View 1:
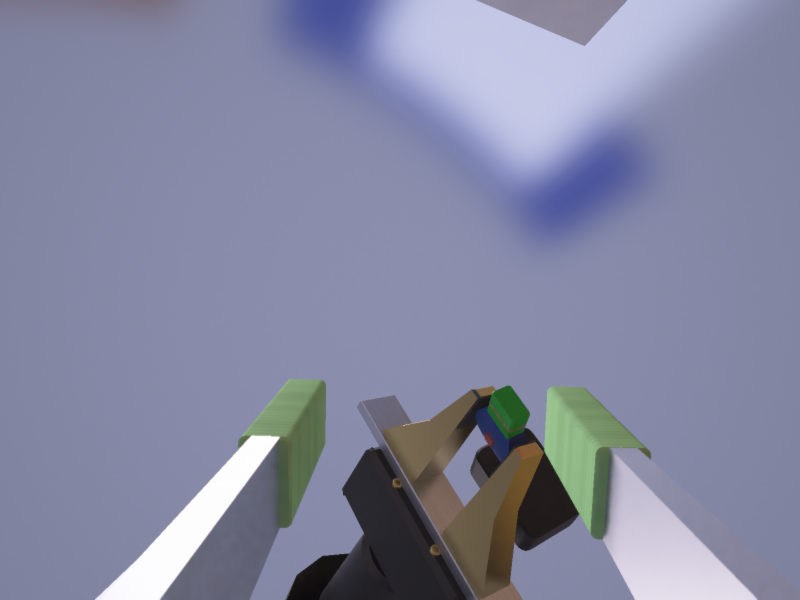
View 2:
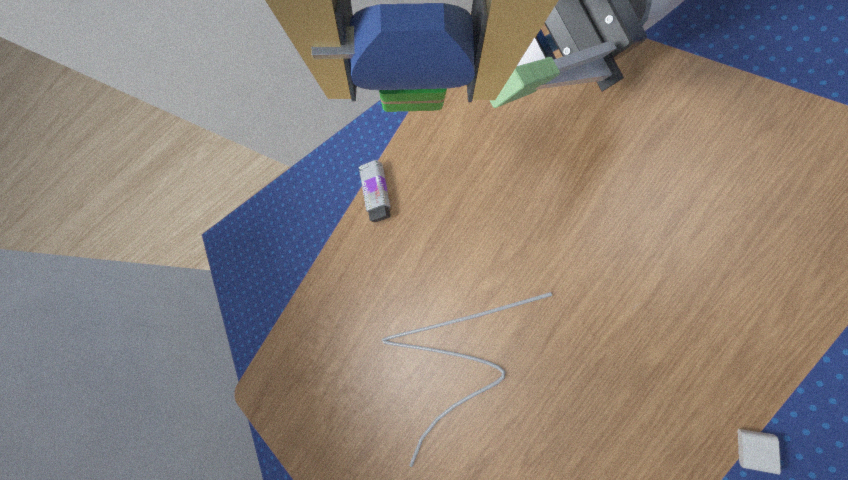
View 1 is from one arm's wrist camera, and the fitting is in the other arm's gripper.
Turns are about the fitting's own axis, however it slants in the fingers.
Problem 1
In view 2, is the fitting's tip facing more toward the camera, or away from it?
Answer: Away

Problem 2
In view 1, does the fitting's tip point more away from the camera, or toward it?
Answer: Toward

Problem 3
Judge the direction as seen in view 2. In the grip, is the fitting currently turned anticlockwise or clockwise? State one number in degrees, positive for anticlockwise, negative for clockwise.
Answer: 2.0

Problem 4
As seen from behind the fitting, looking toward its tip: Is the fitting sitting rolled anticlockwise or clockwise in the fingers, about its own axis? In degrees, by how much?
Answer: Anticlockwise, 2.0°
